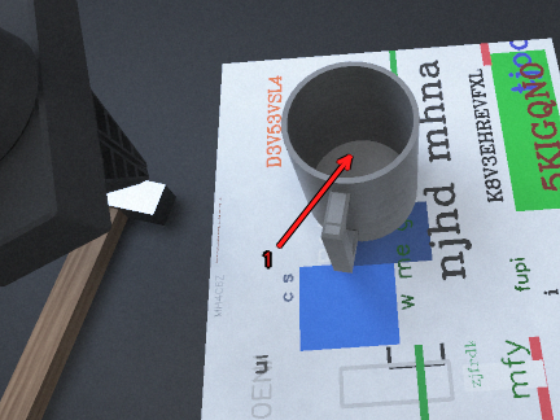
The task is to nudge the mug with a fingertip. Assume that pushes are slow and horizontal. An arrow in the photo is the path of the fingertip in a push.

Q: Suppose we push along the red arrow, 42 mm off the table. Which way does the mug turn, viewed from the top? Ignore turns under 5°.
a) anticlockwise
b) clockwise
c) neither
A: b

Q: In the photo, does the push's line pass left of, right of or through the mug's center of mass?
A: Left of it

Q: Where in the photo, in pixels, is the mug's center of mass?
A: (355, 170)

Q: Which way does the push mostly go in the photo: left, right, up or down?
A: up

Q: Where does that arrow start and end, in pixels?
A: From (279, 245) to (349, 157)
